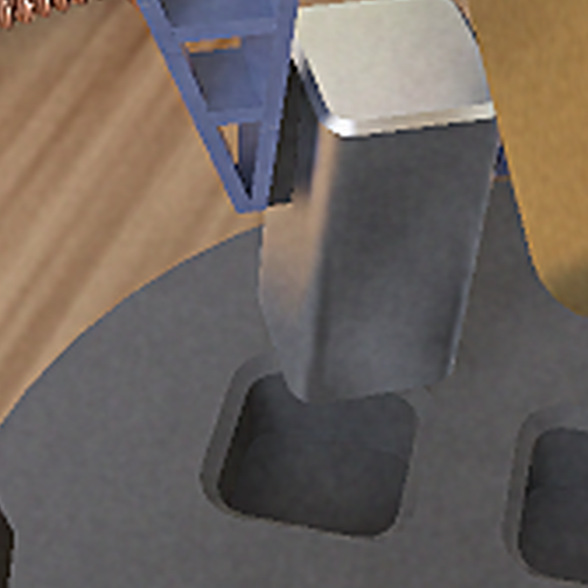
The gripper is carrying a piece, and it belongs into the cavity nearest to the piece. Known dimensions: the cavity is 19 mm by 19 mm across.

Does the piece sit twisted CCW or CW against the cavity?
It sits twisted 28.7° CCW.
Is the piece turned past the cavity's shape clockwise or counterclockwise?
counterclockwise
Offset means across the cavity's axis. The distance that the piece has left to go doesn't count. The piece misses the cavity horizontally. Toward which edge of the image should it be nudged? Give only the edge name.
left
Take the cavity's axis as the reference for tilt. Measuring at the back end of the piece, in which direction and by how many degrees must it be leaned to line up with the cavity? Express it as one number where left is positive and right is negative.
+3.0°
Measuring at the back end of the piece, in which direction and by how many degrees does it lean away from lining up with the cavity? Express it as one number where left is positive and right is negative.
-3.0°
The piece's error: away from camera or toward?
Away from the camera.
